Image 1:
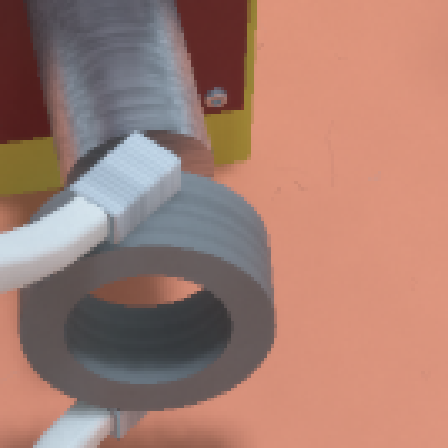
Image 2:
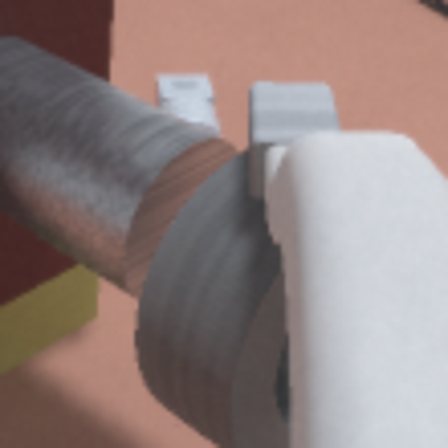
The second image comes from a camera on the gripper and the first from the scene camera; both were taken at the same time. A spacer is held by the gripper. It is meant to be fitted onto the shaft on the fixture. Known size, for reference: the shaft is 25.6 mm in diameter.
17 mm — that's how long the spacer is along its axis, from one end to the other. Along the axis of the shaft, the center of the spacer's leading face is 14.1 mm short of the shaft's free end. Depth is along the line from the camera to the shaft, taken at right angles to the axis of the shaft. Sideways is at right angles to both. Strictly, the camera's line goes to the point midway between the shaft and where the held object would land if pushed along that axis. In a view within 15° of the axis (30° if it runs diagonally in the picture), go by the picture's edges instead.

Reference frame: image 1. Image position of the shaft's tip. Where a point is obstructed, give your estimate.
[139, 178]
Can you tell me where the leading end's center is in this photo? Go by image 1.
[143, 252]
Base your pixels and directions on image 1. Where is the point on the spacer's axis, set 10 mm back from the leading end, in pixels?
[146, 298]
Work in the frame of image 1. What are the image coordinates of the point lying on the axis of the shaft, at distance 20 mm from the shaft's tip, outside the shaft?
[161, 274]
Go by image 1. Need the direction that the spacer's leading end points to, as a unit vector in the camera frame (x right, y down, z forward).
[-0.02, -0.74, 0.67]
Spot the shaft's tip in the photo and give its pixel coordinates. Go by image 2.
[186, 223]
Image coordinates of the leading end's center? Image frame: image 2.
[257, 281]
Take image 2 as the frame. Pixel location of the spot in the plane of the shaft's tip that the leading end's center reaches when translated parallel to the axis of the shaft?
[177, 236]
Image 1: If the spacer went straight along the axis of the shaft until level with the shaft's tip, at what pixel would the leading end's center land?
[128, 184]
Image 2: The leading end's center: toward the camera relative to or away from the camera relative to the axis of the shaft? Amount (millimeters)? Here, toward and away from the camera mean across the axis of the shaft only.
0.5 mm toward
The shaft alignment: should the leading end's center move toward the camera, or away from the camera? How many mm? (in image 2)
0.5 mm away
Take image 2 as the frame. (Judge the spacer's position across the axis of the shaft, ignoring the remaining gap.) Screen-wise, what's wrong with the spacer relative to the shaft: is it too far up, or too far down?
It's too far down on the screen.
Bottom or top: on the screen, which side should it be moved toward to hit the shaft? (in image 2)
top
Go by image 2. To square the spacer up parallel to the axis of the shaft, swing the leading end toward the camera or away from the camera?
Toward
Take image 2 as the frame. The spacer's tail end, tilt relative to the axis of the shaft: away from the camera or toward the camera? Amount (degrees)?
10.1° toward
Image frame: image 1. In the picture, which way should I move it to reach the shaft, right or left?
right
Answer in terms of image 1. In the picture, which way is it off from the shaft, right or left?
left
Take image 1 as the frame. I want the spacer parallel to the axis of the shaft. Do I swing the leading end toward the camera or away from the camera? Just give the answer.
Toward
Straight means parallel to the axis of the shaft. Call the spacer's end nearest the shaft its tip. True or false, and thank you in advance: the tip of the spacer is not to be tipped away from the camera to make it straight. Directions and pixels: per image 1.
True
